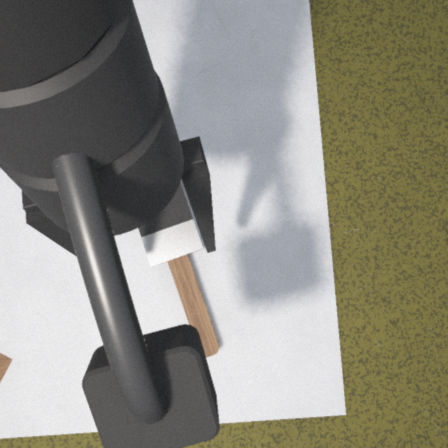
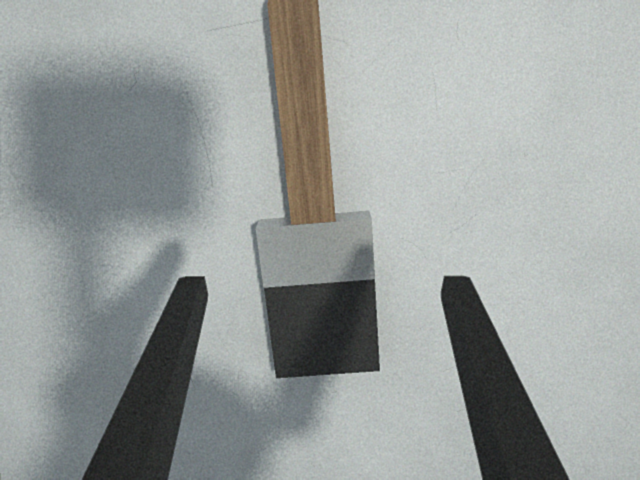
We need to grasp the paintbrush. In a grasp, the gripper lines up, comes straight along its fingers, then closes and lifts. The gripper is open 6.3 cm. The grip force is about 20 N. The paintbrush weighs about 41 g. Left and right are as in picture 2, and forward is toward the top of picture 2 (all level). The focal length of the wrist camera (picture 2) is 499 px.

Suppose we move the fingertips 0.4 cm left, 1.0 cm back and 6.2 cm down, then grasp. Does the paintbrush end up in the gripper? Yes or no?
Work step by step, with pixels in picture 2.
Open fingertips: [234, 245] and [395, 244]
Their height above the table: 2.0 cm
Way in: clear.
Between the pads: nothing. They close 0.6 cm short of it.
Answer: No

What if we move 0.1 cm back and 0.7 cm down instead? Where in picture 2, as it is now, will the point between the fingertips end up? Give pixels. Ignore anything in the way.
[324, 278]

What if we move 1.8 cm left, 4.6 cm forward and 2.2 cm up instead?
[233, 116]

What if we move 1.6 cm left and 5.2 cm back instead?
[269, 442]

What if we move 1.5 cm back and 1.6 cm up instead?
[324, 368]

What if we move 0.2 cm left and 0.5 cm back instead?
[316, 302]

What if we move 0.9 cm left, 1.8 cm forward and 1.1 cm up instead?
[285, 232]

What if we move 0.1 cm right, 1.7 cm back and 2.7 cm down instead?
[325, 298]

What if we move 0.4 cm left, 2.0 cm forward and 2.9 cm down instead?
[310, 186]
